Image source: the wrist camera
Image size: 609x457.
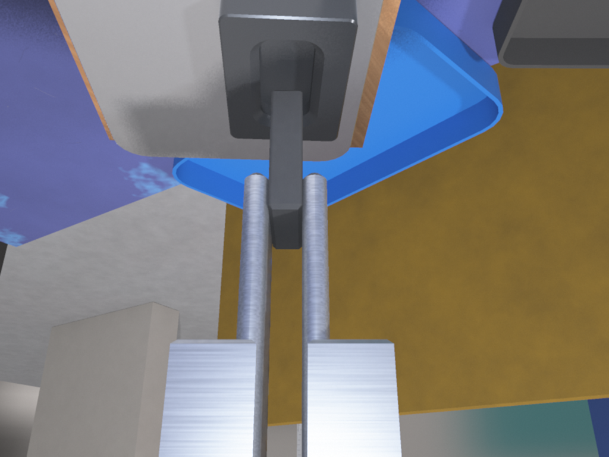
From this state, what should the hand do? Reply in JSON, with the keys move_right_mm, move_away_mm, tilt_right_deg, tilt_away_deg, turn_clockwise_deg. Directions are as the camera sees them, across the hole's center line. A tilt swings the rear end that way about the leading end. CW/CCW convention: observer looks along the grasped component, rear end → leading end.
{"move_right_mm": -0.6, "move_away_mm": -4.9, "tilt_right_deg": 0, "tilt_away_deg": 0, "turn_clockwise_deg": 3}
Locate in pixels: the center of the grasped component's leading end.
[288, 117]
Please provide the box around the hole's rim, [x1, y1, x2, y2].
[258, 45, 316, 123]
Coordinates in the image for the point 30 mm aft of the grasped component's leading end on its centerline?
[286, 230]
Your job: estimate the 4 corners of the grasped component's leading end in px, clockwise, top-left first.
[275, 90], [298, 90], [299, 141], [278, 141]
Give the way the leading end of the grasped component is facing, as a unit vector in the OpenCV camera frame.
[0.00, -0.90, 0.43]
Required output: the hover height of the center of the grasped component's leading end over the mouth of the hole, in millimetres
5 mm
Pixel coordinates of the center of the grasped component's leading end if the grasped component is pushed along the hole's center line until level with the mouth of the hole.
[288, 101]
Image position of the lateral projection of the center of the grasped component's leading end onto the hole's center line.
[285, 104]
